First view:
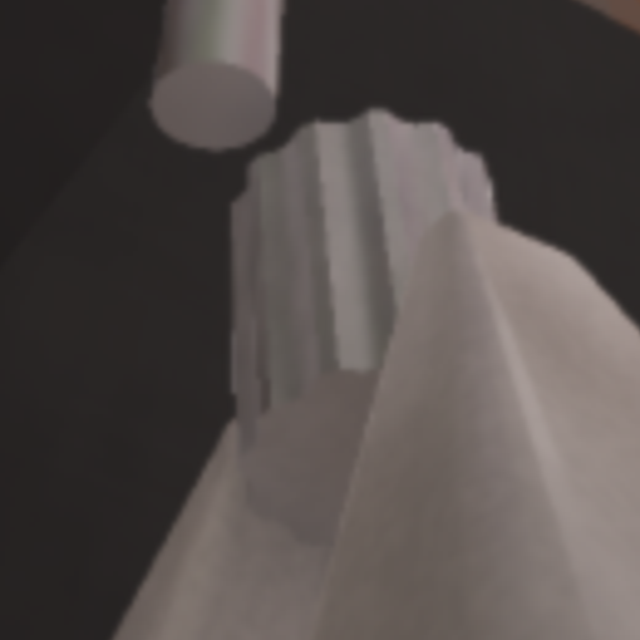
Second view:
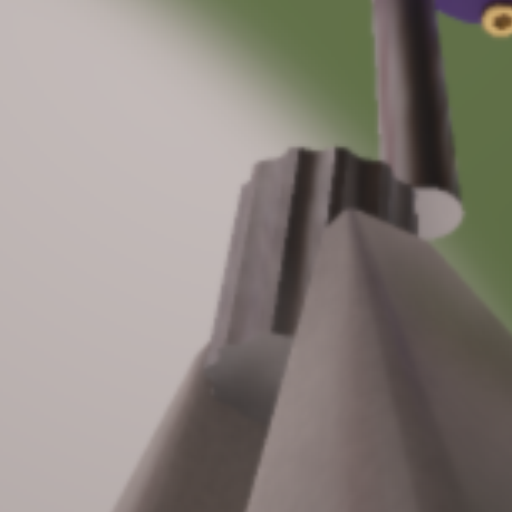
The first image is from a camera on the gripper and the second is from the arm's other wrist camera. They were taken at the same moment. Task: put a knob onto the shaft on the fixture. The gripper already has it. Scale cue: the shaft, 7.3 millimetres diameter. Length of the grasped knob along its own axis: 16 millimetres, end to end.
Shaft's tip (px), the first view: (213, 106)
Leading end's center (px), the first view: (362, 209)
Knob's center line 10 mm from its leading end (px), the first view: (380, 353)
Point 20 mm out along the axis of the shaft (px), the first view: (178, 422)
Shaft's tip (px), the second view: (422, 214)
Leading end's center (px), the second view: (329, 203)
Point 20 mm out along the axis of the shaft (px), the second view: (442, 433)
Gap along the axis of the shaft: 3 mm
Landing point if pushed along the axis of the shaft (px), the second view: (329, 174)
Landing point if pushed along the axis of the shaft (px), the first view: (362, 166)

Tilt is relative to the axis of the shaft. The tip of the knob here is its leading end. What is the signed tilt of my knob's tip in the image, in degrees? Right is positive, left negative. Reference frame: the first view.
-5°

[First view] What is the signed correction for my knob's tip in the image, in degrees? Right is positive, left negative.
5°

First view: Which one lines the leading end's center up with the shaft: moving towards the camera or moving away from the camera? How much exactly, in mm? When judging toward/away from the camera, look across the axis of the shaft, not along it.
Towards, 5 mm

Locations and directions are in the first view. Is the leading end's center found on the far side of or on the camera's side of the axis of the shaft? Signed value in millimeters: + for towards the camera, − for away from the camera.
-5

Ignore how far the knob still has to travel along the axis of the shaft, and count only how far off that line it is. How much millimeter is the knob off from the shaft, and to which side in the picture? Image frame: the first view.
9 mm to the right

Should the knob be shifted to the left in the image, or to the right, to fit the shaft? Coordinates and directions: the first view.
It should be shifted to the left.

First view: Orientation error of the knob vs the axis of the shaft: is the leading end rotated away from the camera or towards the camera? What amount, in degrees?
Away, 3 degrees

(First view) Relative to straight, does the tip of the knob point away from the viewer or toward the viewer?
away
